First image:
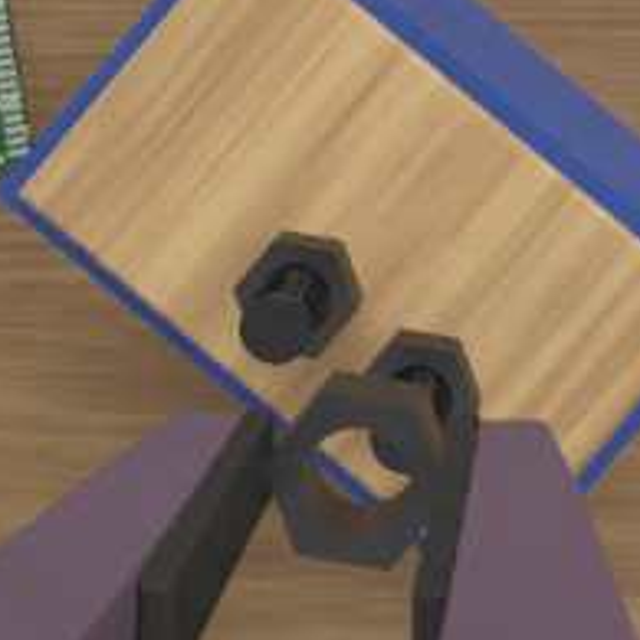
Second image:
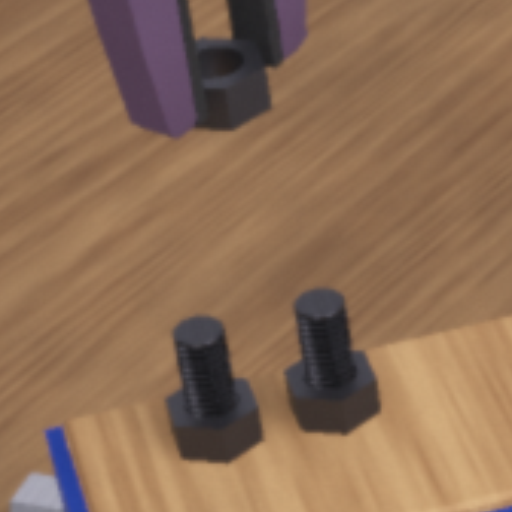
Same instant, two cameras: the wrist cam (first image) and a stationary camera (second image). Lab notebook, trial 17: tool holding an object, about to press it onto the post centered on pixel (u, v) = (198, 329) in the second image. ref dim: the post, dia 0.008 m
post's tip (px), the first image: [404, 439]
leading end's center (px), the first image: [367, 453]
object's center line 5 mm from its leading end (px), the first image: [359, 474]
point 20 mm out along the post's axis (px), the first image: [383, 507]
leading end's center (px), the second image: [220, 106]
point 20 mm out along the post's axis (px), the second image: [177, 215]
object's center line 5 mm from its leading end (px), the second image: [215, 74]
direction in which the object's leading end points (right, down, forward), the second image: [0.03, 0.76, 0.65]
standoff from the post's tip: 42.2 mm
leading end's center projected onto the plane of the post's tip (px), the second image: [262, 357]
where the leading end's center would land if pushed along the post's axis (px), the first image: [415, 322]
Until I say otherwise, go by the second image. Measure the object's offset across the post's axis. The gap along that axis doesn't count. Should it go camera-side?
No.
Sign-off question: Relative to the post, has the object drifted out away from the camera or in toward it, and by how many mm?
In toward the camera, 9.5 mm
